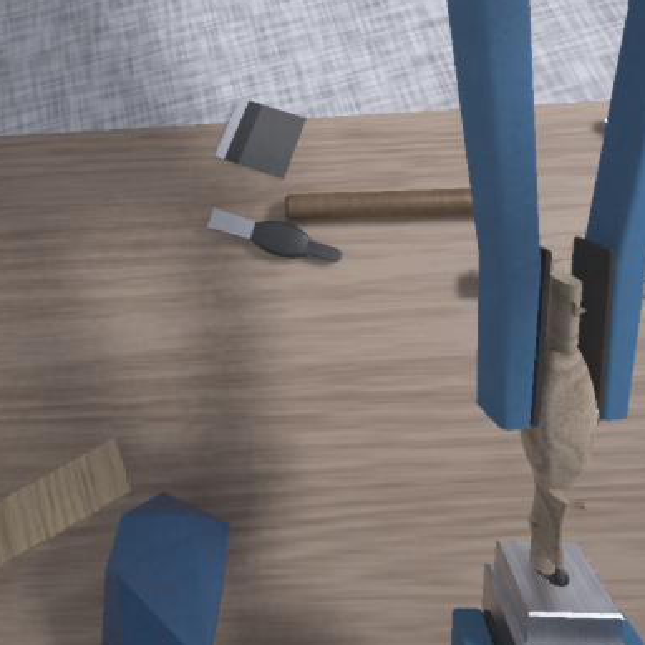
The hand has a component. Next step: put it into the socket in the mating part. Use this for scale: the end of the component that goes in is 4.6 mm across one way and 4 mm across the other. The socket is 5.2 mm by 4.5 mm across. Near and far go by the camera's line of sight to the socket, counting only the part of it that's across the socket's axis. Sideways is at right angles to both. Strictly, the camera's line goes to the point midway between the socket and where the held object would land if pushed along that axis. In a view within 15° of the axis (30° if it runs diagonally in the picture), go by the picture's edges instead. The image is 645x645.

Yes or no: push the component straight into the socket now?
No. Swing the component's back end 2 degrees toward the camera, pivoting on its tip. Move the component 2 mm right and 1 mm toward the camera. Then guide it straight in.
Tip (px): [543, 566]
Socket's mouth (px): [555, 574]
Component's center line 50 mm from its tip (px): [563, 312]
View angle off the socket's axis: 50 degrees
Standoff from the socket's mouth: 0 mm
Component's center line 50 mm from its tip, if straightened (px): [560, 315]
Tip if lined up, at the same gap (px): [555, 573]
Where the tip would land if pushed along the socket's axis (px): [543, 567]
